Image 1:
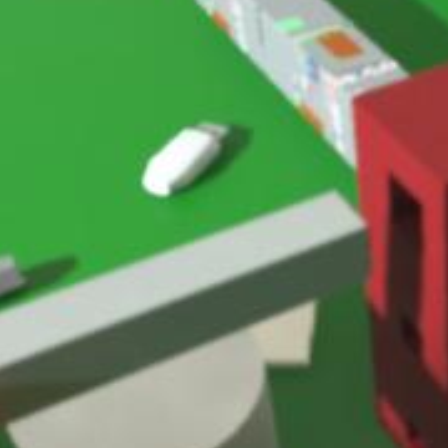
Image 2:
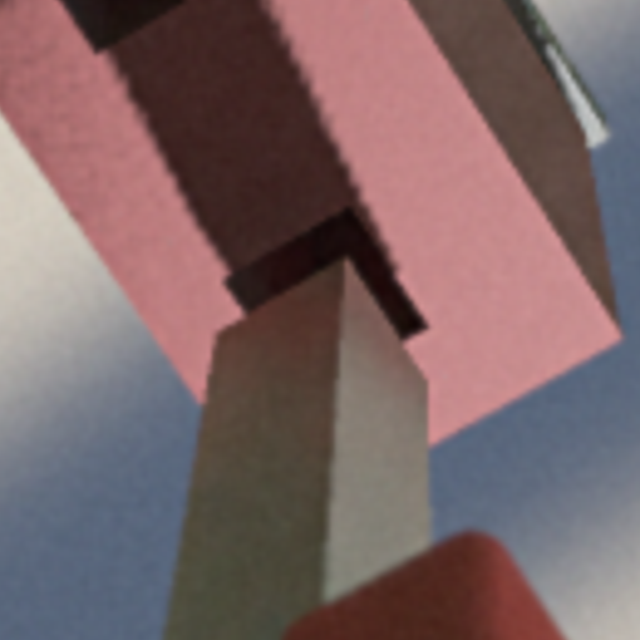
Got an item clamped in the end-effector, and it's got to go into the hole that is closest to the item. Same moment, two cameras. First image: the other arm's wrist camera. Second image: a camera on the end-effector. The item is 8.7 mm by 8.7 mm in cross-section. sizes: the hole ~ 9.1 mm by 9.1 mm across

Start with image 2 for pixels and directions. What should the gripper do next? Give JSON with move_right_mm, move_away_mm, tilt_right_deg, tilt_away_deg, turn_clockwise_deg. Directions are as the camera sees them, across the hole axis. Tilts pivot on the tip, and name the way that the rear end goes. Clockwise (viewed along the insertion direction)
{"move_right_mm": 0.0, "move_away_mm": 0.0, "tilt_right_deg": 0, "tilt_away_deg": 0, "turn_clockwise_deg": 0}
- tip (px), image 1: [356, 232]
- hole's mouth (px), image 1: [406, 213]
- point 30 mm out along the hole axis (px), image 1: [195, 296]
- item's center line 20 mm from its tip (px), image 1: [214, 287]
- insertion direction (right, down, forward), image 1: [0.84, -0.35, 0.41]
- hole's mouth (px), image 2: [325, 303]
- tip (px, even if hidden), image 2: [321, 352]
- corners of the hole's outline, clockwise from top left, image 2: [220, 280], [350, 205], [430, 327], [302, 400]
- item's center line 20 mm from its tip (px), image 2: [309, 506]
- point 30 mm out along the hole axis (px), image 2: [305, 527]
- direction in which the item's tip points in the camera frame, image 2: [0.04, -0.31, 0.95]
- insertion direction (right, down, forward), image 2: [0.04, -0.31, 0.95]
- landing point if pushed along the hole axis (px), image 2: [326, 304]
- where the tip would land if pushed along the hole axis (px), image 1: [405, 213]
